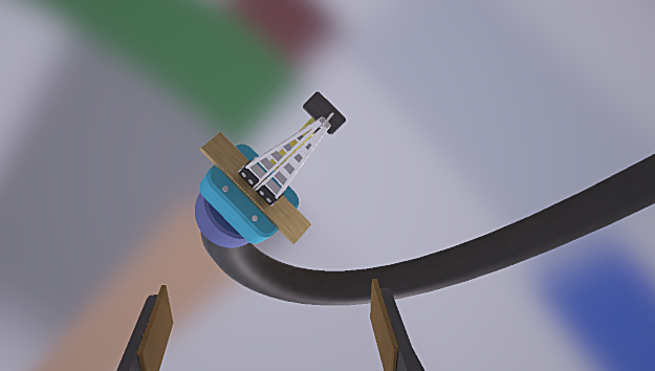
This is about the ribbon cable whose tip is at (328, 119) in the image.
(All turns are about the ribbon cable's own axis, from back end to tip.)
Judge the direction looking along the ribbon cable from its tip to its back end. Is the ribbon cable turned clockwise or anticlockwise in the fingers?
Anticlockwise
